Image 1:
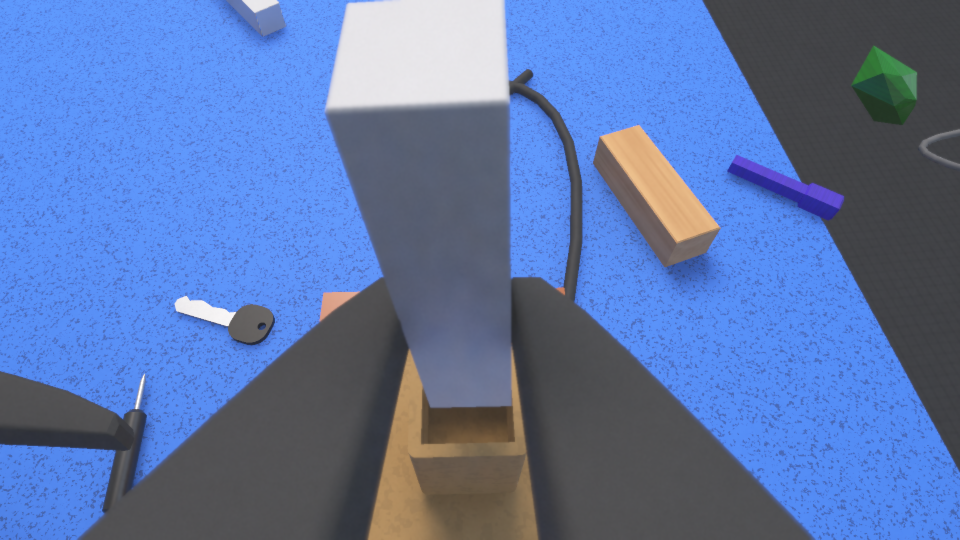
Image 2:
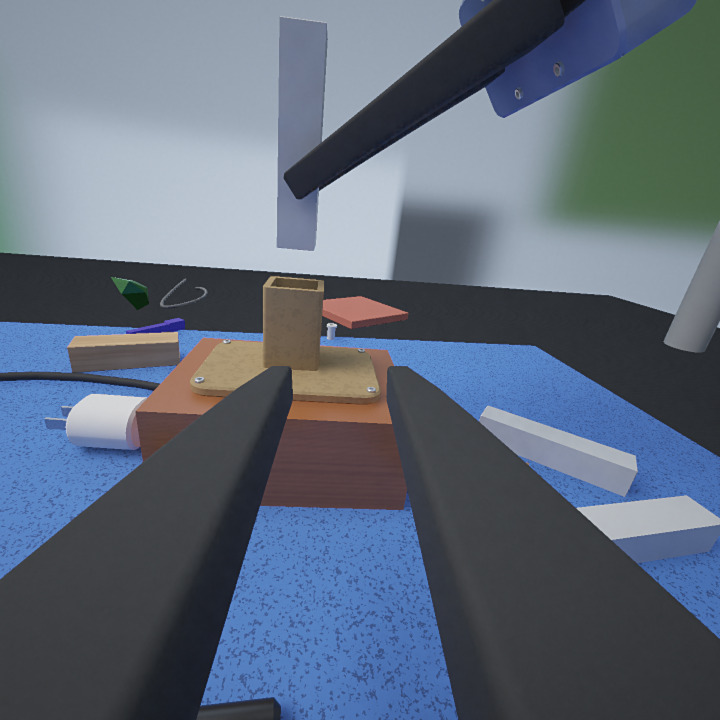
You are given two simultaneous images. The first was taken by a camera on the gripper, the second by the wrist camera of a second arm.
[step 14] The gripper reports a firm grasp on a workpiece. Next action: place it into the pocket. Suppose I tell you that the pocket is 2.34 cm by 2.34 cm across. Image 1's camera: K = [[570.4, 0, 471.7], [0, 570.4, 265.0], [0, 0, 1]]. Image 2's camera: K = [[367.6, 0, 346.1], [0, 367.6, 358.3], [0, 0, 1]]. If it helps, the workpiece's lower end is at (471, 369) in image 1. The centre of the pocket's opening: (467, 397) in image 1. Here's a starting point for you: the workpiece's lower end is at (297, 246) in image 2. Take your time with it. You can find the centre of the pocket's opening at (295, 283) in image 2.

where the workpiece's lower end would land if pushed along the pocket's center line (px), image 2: (295, 283)

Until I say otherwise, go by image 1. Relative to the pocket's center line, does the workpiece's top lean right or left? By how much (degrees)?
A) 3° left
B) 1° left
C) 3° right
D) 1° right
A

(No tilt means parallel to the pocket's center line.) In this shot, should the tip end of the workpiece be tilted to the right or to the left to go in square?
It should be tilted to the left.
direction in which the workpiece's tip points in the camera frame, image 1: [0.06, 0.55, 0.84]
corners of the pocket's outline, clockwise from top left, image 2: (275, 277), (318, 281), (317, 290), (269, 286)
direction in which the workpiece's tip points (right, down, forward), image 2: [-0.10, 0.90, 0.43]
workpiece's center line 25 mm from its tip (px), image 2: (299, 192)
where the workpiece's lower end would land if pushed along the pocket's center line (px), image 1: (471, 397)
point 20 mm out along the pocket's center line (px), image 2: (297, 243)
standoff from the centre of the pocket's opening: 19 mm
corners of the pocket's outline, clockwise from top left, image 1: (423, 357), (509, 355), (515, 442), (420, 444)
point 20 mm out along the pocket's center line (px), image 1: (466, 367)
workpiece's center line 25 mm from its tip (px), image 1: (463, 319)
